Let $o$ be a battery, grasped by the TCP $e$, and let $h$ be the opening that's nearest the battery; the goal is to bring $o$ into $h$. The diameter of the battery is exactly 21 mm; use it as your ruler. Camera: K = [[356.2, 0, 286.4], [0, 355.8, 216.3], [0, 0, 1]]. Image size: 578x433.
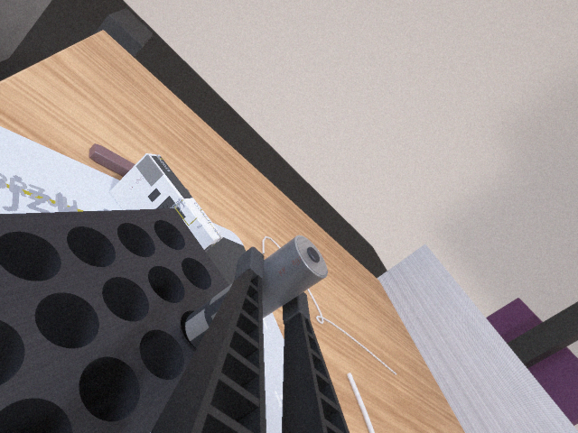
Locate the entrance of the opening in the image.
(198, 330)
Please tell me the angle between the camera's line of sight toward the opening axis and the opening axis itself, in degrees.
54
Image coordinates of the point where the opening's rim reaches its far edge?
(209, 322)
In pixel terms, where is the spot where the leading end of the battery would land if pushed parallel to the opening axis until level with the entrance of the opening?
(196, 336)
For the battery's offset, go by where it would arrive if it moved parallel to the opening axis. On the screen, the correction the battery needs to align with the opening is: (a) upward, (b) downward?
(a) upward
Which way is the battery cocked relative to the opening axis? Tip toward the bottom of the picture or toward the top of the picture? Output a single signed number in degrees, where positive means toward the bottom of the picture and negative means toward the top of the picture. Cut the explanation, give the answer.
-3
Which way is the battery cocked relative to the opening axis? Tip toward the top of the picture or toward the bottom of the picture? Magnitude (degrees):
3° up
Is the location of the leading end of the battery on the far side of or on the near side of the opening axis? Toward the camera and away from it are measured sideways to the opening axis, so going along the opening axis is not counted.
near side
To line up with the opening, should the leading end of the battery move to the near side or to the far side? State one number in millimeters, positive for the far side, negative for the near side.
4
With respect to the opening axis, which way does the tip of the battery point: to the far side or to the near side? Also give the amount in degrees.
6° to the far side
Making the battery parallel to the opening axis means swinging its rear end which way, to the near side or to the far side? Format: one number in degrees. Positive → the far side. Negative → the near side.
6
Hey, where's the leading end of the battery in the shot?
(202, 332)
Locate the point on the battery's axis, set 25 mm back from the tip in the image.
(237, 307)
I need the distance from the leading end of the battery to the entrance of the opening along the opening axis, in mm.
4
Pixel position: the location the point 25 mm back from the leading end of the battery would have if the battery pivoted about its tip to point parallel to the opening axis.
(238, 303)
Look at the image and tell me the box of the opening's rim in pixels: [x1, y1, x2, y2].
[180, 310, 215, 351]
